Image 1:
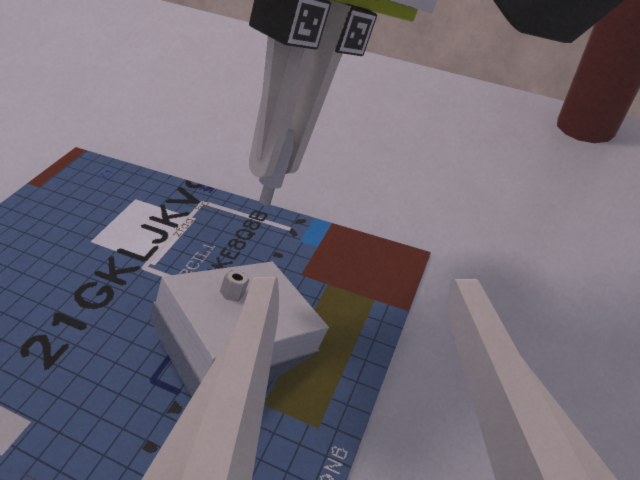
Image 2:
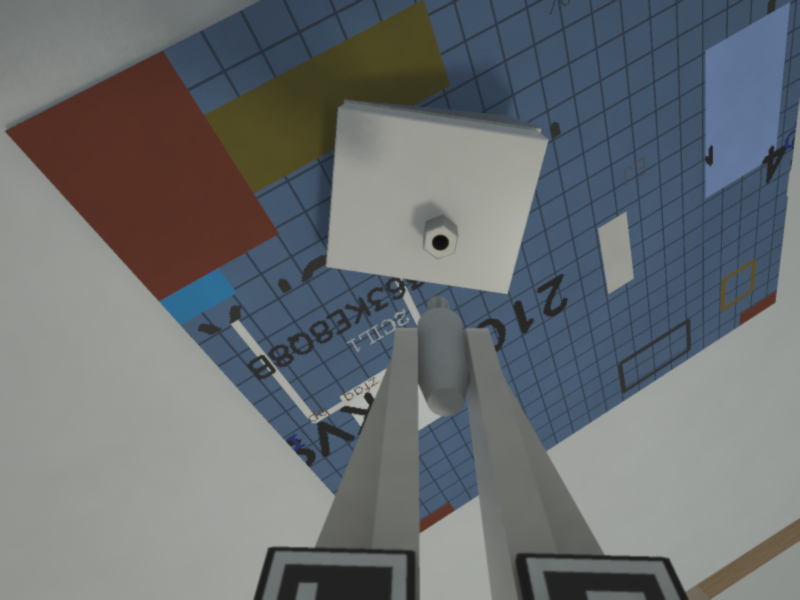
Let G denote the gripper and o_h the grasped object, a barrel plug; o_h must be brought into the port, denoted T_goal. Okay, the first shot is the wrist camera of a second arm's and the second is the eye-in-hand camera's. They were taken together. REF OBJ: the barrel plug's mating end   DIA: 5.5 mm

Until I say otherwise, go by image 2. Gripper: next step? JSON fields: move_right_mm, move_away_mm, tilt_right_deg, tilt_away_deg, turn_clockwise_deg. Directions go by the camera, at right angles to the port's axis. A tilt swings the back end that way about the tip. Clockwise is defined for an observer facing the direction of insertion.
{"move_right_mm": 1.3, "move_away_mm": 0.0, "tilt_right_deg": -2, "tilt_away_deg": -2, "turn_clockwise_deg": 0}
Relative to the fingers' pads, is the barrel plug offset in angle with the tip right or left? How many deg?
0°
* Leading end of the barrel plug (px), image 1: (264, 203)
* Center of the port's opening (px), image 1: (237, 277)
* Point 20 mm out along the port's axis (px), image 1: (248, 245)
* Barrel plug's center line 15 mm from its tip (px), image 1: (272, 174)
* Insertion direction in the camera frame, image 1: [-0.34, 0.81, 0.48]
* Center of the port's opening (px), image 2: (440, 242)
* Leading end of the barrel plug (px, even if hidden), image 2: (437, 303)
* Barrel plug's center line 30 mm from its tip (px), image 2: (443, 377)
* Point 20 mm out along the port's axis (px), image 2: (441, 266)
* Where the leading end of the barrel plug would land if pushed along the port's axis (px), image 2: (436, 242)
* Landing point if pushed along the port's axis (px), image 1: (239, 276)
